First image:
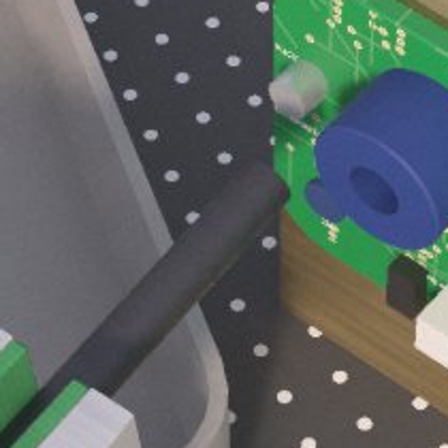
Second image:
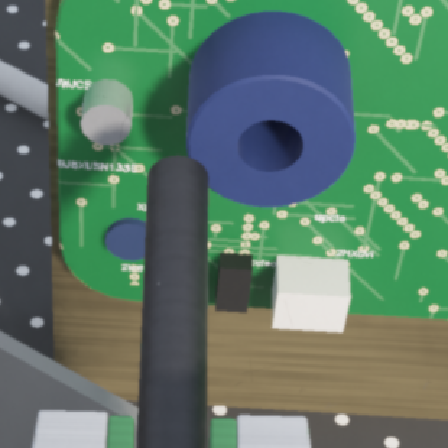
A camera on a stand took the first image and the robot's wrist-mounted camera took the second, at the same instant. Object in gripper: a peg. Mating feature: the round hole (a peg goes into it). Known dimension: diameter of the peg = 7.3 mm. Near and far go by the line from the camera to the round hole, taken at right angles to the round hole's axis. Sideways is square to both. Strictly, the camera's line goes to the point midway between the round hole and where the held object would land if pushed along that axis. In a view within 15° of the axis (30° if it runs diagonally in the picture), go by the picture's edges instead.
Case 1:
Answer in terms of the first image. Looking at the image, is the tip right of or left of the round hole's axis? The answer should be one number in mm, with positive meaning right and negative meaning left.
-10.6
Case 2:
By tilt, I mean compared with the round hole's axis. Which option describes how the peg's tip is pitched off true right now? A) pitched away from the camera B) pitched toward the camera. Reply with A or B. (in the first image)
B
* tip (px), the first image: x=269, y=181
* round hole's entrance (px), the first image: x=373, y=190
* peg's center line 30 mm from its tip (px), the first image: x=124, y=339
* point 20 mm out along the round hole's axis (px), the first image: x=278, y=287
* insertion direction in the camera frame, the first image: [0.62, -0.61, 0.50]
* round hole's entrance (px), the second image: x=270, y=146
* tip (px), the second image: x=177, y=178
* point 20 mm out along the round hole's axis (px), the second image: x=271, y=260
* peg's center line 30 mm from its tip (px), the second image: x=173, y=379
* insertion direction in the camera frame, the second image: [0.05, -0.79, 0.61]
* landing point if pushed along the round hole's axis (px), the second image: x=180, y=134
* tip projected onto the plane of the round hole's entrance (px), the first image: x=306, y=144
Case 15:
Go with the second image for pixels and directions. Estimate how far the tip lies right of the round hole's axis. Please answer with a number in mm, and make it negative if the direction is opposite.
-11.2
